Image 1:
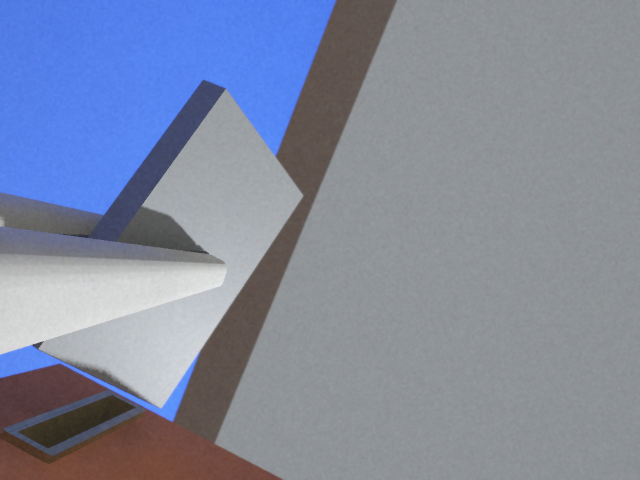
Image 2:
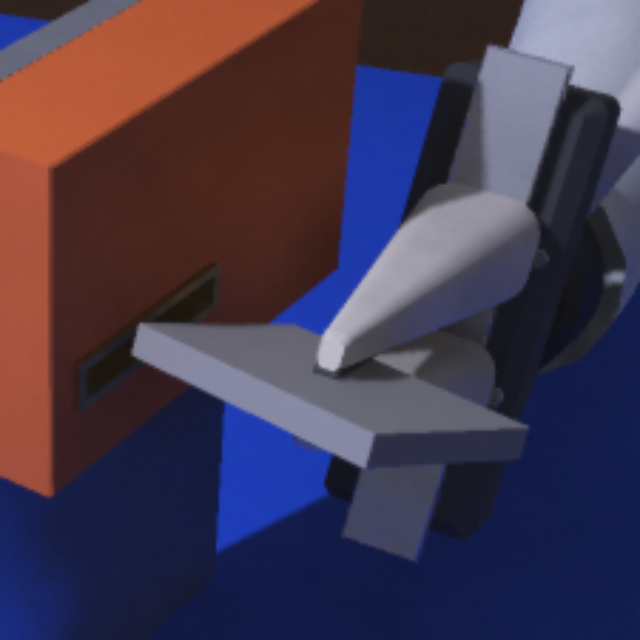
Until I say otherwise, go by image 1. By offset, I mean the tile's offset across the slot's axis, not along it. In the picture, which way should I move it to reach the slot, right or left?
right

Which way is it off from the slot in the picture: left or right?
Left

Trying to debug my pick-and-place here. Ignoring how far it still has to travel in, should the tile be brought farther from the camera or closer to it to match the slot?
Farther

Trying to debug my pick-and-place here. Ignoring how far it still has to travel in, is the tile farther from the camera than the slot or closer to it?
Closer

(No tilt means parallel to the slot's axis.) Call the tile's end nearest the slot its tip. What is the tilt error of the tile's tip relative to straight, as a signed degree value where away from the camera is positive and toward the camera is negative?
-11°

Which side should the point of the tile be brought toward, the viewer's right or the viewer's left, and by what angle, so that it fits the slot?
The viewer's right, 10°

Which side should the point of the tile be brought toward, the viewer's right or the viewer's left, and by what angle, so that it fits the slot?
The viewer's right, 10°

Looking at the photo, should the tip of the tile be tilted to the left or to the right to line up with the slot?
To the right.
